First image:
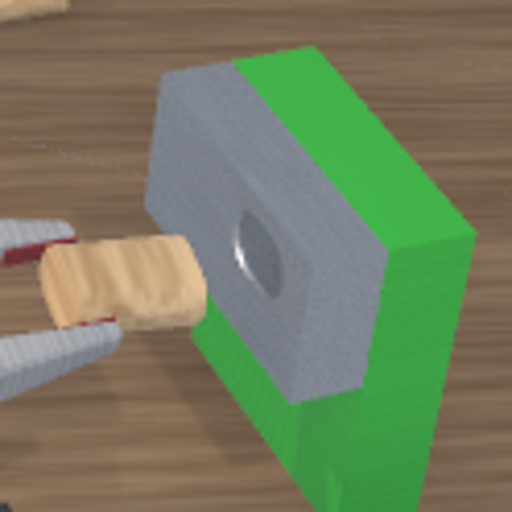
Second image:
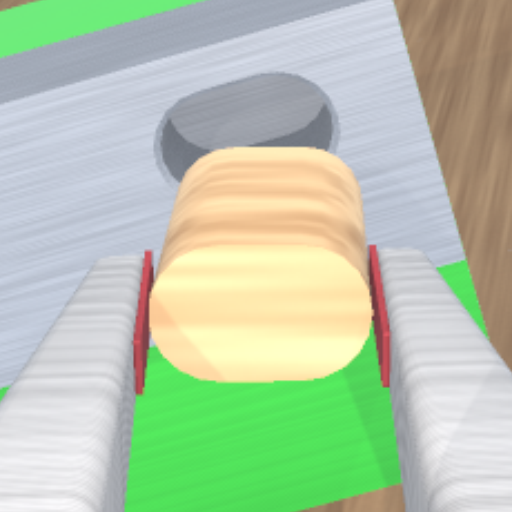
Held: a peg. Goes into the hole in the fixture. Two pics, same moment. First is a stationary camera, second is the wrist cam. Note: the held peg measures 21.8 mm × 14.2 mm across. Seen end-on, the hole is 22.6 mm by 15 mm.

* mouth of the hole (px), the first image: x=257, y=255
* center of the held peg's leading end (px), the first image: x=185, y=279
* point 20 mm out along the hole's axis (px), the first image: x=178, y=271
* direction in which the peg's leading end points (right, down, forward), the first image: [0.90, -0.07, 0.43]
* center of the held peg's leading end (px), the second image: x=269, y=204
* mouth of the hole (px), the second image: x=247, y=140
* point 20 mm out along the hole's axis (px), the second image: x=246, y=210
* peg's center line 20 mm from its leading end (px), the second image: x=264, y=269
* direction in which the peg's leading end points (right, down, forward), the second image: [-0.03, -0.21, 0.98]
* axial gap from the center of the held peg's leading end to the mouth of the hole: 20 mm
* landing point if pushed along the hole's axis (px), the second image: x=267, y=137
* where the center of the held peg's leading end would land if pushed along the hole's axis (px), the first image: x=263, y=263
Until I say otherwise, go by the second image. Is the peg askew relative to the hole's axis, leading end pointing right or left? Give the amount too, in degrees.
2° right
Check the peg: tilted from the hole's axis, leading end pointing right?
yes
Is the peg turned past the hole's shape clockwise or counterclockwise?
clockwise
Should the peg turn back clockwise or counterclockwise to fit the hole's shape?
counterclockwise
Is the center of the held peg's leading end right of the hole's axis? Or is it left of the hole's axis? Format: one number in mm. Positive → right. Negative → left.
+3
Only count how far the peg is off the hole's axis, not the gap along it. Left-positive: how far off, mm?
-3 mm
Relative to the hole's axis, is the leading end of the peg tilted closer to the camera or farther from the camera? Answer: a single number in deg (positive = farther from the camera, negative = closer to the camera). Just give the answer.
+7
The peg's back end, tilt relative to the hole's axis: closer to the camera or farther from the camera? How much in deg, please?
7° closer
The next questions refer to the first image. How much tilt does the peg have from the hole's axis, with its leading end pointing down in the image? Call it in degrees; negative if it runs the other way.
+6
